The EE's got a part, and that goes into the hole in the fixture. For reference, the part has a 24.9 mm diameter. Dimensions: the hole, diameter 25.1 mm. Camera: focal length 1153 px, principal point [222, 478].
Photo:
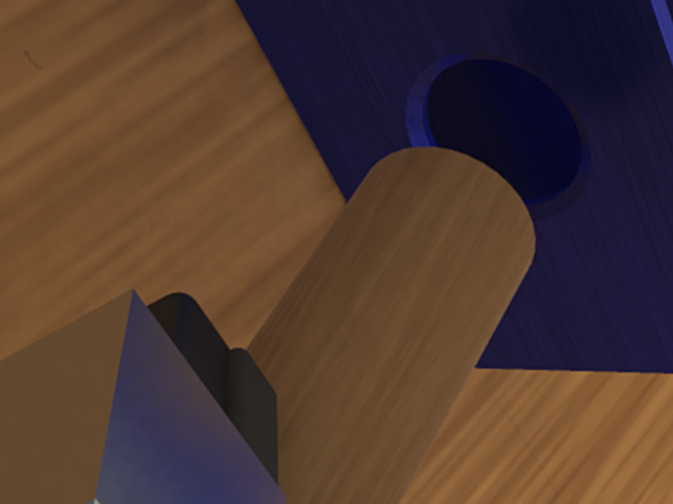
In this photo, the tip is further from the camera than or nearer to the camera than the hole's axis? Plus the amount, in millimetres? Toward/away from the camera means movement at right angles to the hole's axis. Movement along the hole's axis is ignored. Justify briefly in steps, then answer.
Tip at [450, 217], hole at [494, 141]
Gap along the axis ≈ 19.6 mm
Pushed straight in, it lands at [515, 128]
Its miss has a component of 22.9 px nearer to the camera
Scale that way ≈ 5.28 px/mm
Offset = 22.9 / 5.28 = 4.3 mm
Answer: 4.3 mm nearer

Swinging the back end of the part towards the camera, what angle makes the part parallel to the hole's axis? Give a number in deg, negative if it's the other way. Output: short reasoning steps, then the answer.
Tip at [450, 217]
30 mm back along its center line: [355, 369]
If it were straight, that would be at [336, 371]
The difference has a component of 12.0 px nearer to the camera
At about 4.32 px/mm, that's 12.0 / 4.32 = 2.8 mm
Its back end leans asin(2.8 / 30) = 5° that way, so its tip points further from the camera
Answer: -5

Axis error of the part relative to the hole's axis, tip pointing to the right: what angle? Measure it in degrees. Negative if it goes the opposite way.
-3
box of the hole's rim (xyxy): [417, 65, 577, 211]
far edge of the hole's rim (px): [458, 190]
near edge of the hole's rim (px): [535, 86]
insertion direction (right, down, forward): [0.55, -0.73, 0.40]
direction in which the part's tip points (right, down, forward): [0.48, -0.73, 0.49]
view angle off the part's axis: 44°
